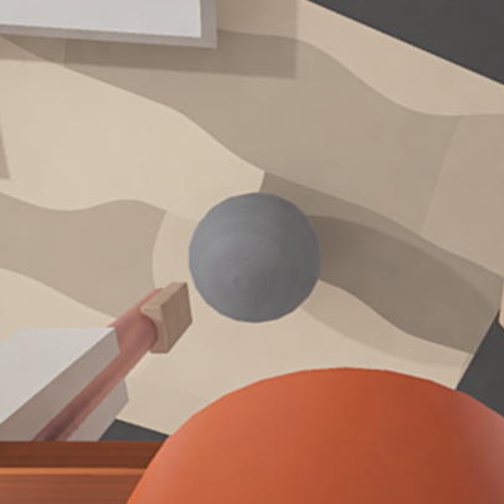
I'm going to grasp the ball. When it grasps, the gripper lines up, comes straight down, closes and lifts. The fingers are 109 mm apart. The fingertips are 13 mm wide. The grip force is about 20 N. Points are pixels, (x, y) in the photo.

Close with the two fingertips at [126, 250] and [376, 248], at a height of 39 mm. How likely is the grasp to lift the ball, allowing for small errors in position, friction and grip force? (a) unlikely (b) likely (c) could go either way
c
